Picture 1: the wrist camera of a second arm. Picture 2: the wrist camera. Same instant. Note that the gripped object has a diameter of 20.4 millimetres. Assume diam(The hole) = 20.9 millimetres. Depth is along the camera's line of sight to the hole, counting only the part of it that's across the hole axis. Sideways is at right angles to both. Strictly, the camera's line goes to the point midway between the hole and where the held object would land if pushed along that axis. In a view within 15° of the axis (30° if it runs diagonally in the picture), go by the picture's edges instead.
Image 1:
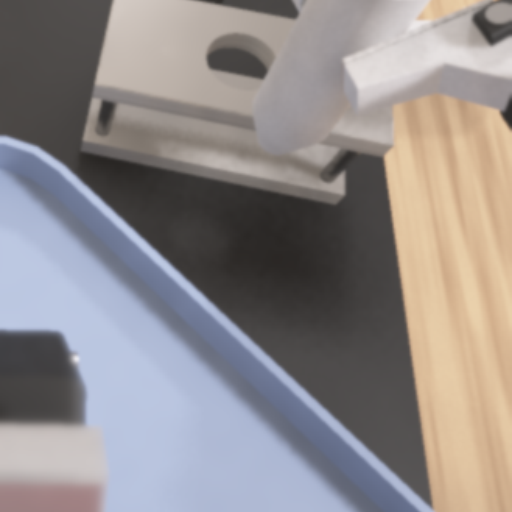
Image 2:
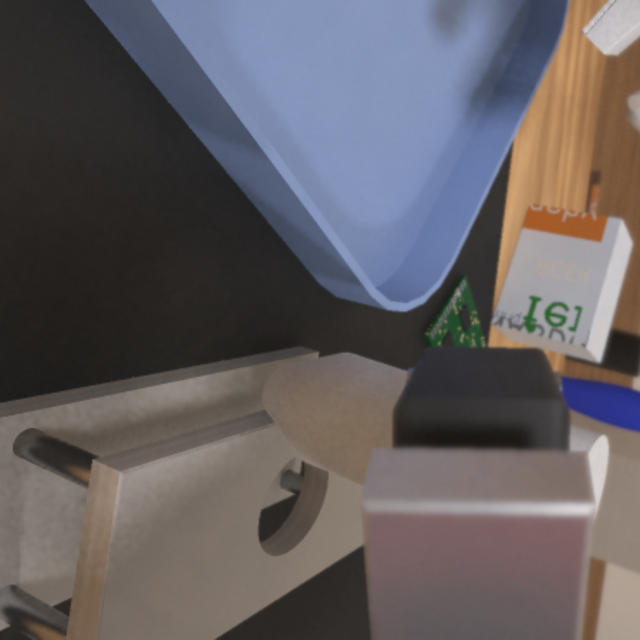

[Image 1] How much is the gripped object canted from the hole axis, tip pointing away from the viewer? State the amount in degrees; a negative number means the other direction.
-1.3
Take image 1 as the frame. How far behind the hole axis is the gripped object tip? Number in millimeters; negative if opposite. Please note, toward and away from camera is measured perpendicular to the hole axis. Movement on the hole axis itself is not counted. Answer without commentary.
-20
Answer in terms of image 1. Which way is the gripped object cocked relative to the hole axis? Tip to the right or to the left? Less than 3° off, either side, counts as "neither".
neither
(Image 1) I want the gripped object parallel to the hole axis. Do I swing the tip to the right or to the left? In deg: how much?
1.2° left
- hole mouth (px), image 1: (241, 61)
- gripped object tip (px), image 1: (274, 140)
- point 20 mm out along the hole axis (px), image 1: (266, 12)
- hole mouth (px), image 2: (295, 502)
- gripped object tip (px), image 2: (279, 388)
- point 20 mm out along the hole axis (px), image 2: (377, 535)
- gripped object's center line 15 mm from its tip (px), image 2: (344, 412)
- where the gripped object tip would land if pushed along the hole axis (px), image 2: (278, 388)
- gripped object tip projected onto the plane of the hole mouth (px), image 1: (274, 141)
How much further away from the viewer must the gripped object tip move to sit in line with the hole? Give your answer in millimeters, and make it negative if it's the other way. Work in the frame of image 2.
21
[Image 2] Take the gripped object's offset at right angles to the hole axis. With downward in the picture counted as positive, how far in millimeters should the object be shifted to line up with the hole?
+18 mm
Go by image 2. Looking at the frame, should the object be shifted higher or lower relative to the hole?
Lower
